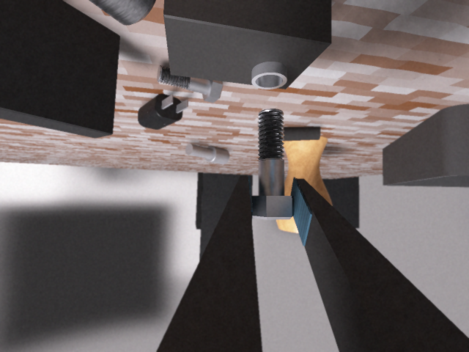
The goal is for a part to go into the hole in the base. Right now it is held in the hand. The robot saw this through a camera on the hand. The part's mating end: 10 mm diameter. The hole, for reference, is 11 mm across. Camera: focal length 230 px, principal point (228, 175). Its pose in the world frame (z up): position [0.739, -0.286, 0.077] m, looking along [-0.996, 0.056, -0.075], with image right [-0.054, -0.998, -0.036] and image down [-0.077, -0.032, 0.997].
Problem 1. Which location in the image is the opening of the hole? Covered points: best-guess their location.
(269, 81)
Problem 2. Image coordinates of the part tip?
(270, 112)
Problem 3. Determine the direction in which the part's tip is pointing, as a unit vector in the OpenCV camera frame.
[0.01, -1.00, 0.08]
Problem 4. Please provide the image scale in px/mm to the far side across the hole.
1.2
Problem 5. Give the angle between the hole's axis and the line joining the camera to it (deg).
63.5°
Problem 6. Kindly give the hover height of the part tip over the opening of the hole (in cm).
1.45 cm
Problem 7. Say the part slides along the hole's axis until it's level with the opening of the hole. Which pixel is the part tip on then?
(271, 76)
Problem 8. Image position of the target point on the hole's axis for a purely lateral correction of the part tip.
(268, 116)
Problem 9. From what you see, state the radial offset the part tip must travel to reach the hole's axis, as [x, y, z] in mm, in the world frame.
[-4.2, 0.4, 0.0]
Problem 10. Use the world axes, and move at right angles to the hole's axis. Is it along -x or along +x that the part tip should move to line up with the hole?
-x
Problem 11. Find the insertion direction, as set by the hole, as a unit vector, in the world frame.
[0.00, 0.00, -1.00]
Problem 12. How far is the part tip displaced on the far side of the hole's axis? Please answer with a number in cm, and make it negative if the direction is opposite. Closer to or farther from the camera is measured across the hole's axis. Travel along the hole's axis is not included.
-0.41
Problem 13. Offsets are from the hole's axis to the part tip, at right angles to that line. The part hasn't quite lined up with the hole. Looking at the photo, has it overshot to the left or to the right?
It has overshot to the right.
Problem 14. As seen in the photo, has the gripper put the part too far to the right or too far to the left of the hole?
It has put it too far to the right.
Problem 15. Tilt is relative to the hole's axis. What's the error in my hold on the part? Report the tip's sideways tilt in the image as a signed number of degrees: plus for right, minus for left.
-1.8°
